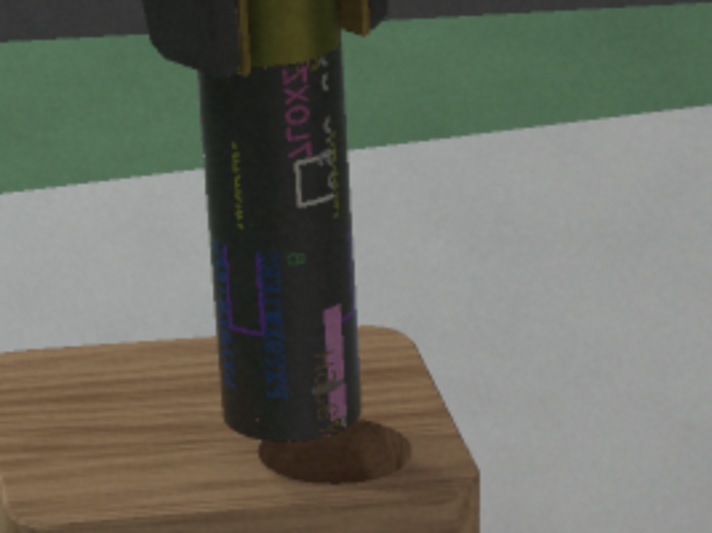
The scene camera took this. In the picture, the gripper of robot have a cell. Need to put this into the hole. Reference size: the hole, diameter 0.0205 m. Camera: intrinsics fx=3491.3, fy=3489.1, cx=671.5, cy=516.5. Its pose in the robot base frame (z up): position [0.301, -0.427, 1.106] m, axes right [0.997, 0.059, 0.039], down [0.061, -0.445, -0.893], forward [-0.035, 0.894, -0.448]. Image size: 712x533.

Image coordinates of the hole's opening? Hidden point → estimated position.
[335, 450]
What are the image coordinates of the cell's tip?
[292, 414]
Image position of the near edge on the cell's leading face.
[292, 444]
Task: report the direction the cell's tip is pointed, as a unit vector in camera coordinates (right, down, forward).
[0.01, 0.89, 0.46]
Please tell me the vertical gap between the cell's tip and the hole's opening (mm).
6.0
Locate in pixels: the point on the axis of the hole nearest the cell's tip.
[335, 409]
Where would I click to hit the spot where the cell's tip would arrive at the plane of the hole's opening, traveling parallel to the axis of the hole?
[293, 454]
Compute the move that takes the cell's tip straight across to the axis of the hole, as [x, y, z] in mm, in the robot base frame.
[5.3, 2.1, 0.0]
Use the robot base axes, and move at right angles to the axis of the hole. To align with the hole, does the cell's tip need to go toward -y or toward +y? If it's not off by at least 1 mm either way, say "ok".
+y
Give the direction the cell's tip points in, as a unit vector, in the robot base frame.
[0.05, 0.01, -1.00]
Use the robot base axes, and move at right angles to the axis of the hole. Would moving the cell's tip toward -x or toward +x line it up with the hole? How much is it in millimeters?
5.3 mm +x
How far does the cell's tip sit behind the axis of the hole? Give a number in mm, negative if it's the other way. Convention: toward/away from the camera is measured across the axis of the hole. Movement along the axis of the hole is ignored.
-1.3
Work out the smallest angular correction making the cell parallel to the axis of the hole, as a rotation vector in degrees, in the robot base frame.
[-1, 3, 0]
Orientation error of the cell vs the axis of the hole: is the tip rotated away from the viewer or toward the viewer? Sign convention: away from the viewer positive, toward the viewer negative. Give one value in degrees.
0
